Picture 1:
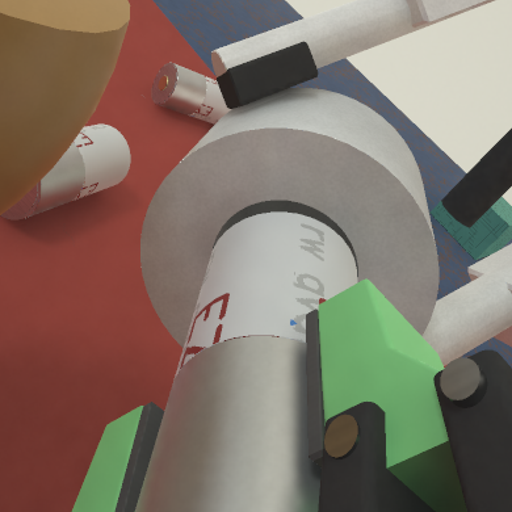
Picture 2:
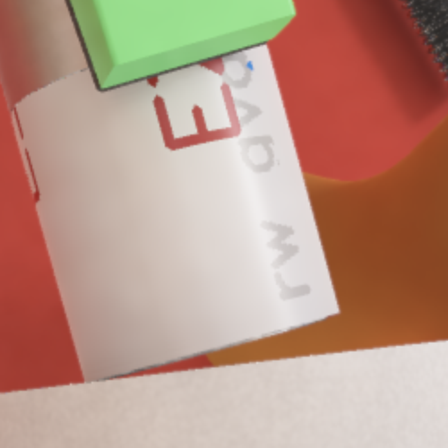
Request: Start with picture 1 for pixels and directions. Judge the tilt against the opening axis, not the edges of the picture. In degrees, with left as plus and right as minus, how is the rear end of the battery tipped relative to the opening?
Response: -6.8°

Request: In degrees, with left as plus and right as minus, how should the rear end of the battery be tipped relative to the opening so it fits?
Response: +6.8°

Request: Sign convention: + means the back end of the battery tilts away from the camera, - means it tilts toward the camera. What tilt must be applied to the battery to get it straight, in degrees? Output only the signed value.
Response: -5.7
